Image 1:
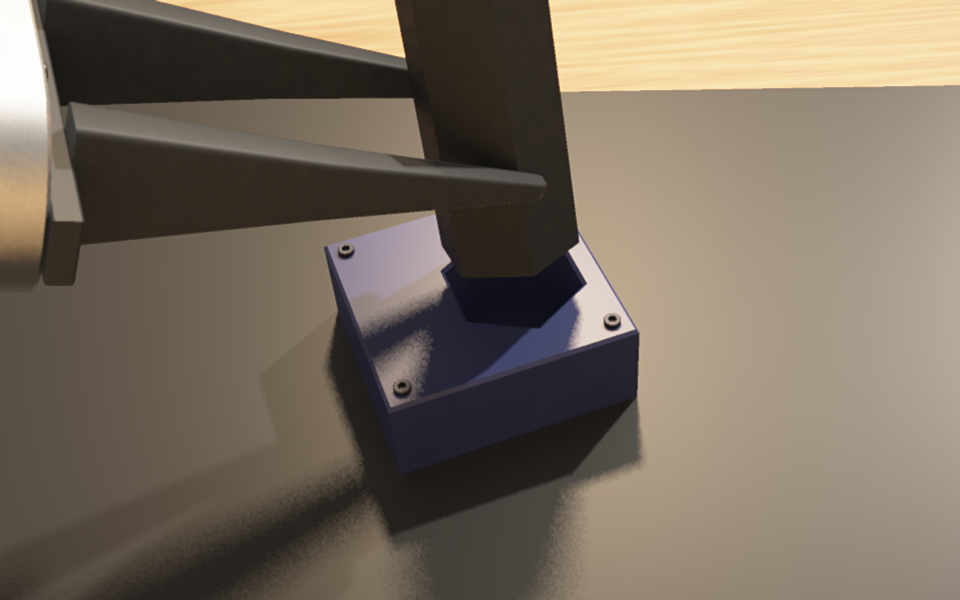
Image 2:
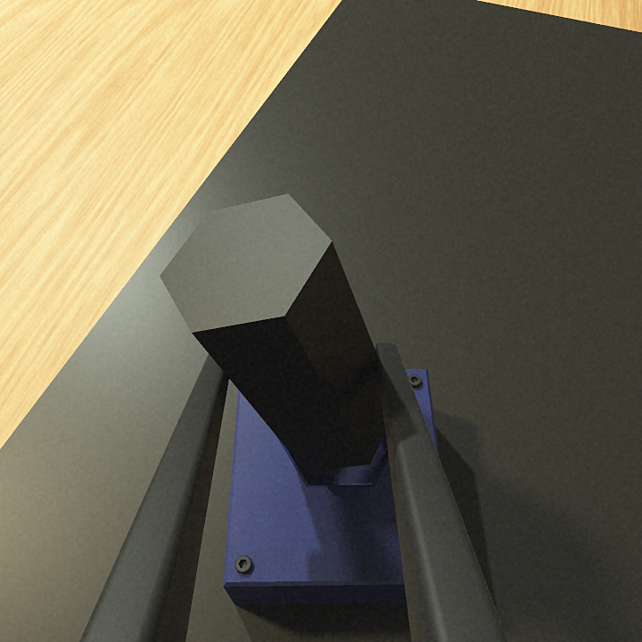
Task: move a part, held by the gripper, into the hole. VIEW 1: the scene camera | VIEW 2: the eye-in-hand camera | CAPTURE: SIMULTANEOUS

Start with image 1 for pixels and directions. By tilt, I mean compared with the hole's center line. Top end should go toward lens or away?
toward

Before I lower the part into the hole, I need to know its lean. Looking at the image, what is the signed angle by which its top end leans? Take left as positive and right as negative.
4.3°

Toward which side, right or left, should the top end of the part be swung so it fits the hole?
right

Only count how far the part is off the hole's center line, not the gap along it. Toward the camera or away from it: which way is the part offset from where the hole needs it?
Away

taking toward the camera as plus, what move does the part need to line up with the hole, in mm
+1.1 mm

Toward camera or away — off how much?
1.1 mm away from the camera.
